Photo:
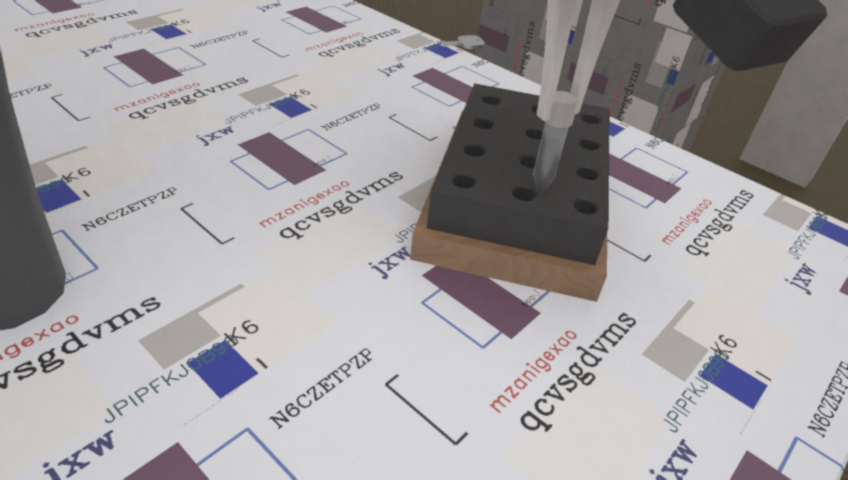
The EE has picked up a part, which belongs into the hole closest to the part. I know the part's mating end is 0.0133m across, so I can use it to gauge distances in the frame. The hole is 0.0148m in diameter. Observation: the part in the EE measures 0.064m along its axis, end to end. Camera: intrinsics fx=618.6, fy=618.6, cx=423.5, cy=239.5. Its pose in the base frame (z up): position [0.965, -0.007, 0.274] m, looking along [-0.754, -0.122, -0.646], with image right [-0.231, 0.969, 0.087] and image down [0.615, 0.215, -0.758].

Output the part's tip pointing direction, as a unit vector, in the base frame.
[0.04, 0.00, -1.00]
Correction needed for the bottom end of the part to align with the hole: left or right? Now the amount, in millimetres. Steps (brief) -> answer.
Tip at (539, 192), hole at (524, 192)
Gap along the axis ≈ 1.2 mm
Pushed straight in, it lands at (539, 193)
Its miss has a component of 15.0 px right
Scale that way ≈ 1.62 px/mm
Offset = 15.0 / 1.62 = 9.3 mm
Answer: Left, 9.3 mm
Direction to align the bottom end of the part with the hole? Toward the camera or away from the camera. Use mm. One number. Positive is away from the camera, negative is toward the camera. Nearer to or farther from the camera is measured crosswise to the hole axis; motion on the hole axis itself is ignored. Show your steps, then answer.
Tip at (539, 192), hole at (524, 192)
Gap along the axis ≈ 1.2 mm
Pushed straight in, it lands at (539, 193)
Its miss has a component of 2.6 px away from the camera
Scale that way ≈ 0.91 px/mm
Offset = 2.6 / 0.91 = 2.9 mm
Answer: -2.9
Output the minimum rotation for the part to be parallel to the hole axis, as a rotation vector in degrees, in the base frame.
[0, 2, 0]
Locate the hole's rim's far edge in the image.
(525, 186)
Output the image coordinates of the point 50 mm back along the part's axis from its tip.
(558, 119)
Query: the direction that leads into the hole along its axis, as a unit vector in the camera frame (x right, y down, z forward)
[-0.09, 0.76, 0.65]
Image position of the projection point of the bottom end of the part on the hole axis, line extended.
(524, 191)
